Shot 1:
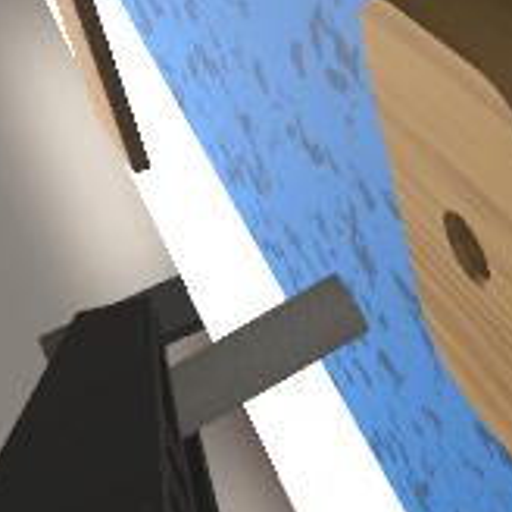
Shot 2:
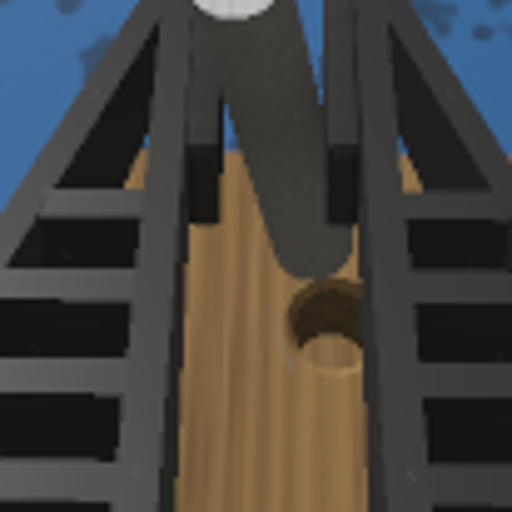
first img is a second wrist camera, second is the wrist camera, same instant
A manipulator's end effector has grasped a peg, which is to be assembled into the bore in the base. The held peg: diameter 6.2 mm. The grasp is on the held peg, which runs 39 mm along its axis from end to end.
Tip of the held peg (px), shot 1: (351,301)
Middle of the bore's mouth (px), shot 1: (466,249)
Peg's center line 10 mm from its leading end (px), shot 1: (257,355)
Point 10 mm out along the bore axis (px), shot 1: (368,294)
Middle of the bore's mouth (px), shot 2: (334,325)
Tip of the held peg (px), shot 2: (313,242)
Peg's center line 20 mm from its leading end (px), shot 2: (278,119)
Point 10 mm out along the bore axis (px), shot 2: (338,276)
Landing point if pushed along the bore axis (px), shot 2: (310,298)
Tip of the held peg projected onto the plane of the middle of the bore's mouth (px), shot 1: (457,253)
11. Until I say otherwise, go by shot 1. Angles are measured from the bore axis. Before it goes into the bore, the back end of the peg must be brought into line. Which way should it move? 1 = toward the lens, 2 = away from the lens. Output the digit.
1
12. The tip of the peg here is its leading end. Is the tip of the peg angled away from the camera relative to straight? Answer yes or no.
no
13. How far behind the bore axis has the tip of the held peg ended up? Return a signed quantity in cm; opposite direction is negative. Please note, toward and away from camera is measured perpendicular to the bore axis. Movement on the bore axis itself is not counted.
0.29
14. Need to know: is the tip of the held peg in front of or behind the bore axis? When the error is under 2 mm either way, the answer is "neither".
Behind
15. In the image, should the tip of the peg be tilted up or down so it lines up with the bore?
down
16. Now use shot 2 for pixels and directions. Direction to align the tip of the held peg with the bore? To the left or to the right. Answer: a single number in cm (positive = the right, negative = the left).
0.21
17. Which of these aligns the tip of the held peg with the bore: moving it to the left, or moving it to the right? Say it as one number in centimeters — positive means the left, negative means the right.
-0.21
